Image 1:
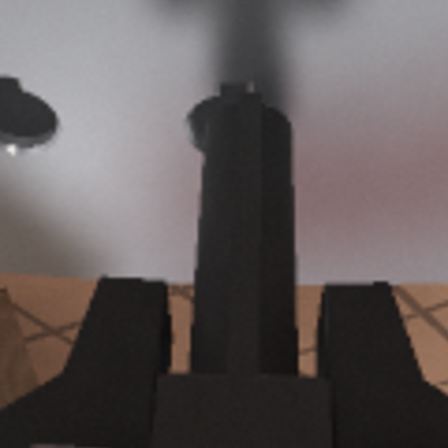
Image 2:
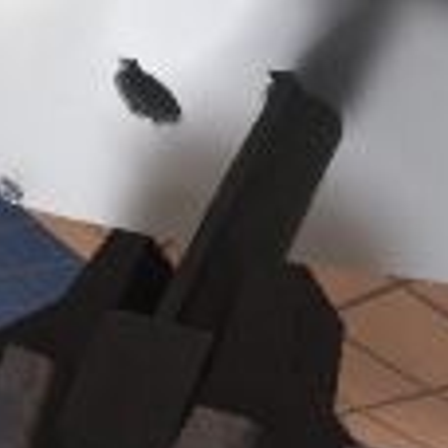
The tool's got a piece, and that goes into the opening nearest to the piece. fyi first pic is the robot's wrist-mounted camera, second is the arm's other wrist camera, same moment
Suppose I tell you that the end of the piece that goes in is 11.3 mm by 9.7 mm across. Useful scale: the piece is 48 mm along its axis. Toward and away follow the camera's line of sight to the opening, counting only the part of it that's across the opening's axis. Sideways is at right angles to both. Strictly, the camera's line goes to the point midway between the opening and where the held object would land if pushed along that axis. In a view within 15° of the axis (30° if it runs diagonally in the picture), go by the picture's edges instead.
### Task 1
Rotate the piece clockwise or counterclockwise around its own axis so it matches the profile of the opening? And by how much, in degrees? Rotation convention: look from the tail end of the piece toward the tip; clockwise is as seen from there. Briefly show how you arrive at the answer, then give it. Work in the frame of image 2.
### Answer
Across its tip, its midline runs from (274,116) to (340,122)
Matched to the opening, that would run from (274,116) to (340,122)
So it's rolled about 0°
Answer: 0°

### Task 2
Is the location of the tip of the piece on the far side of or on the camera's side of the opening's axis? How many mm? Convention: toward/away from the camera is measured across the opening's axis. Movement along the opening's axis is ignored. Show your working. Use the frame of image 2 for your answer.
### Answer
Image 2: tip at (306,119), opening at (301,115)
Image 1: tip at (248,132), opening at (234,129)
Let g be the gap along the axis, d the offset away from image 2's camera, and s the offset to the right in image 2
s ≈ 0.8 mm
In image 2 it looks 0.1 mm out along the axis: 0.81 g + 0.58 d = 0.1
In image 1 it looks 1.6 mm across the axis (right is positive): -0.61 d + 0.79 s = 1.6
Solving: g = 1.3 mm, d = -1.6 mm
Answer: camera's side, 1.6 mm

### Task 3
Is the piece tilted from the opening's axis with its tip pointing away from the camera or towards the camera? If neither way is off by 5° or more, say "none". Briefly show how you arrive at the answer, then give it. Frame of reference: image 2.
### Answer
If it were straight, the piece would be seen about 55° from end-on
It's seen about 55° from end-on
Its tail end leans 55 - 55 = 0°
Answer: none
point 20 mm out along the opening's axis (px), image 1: (229,275)
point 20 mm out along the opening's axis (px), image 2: (235,245)
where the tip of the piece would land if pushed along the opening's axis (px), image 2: (310,112)
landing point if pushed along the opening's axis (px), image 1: (248,125)
